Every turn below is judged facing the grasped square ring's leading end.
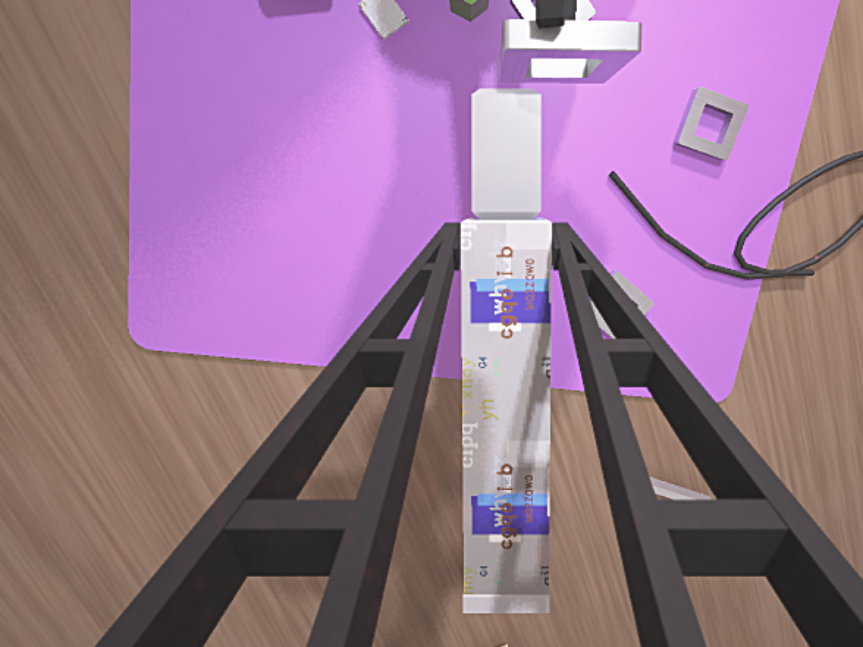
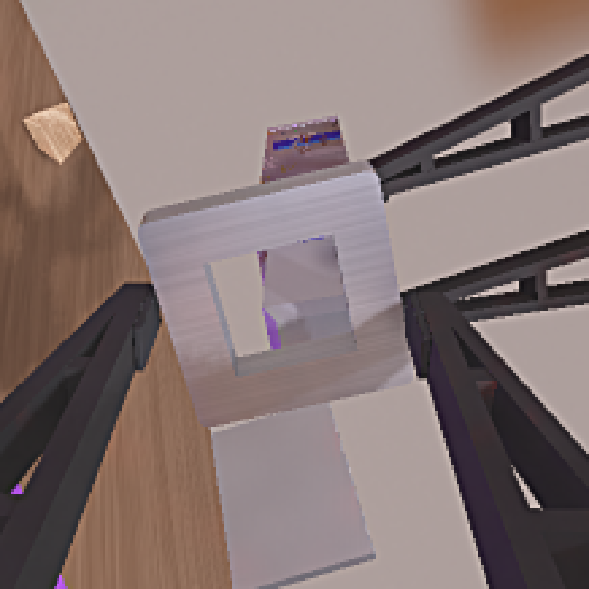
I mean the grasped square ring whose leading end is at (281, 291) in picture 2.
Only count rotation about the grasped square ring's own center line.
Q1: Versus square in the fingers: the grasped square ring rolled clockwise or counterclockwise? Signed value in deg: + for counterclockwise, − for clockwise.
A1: -15
